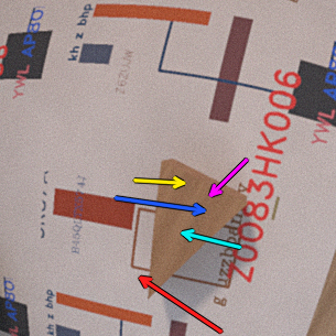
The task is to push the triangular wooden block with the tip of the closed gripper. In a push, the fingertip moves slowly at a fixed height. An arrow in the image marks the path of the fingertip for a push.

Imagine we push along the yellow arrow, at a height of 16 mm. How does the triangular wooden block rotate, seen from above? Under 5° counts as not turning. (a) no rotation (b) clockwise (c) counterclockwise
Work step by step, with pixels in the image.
The push goes from [135, 180] to [183, 183].
In the image, it goes mostly right.
The center of mass is at [187, 218].
The push's line passes above the center of mass.
Pushing right, above the center of mass, turns it clockwise.
Answer: b
